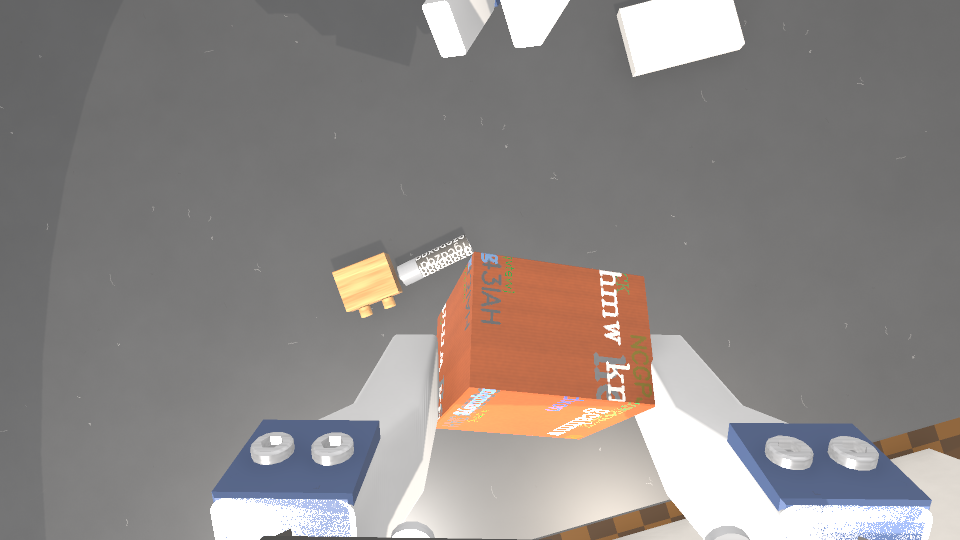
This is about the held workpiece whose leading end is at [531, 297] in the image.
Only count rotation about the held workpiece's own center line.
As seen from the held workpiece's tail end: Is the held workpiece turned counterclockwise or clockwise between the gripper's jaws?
clockwise
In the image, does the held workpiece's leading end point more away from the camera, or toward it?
away
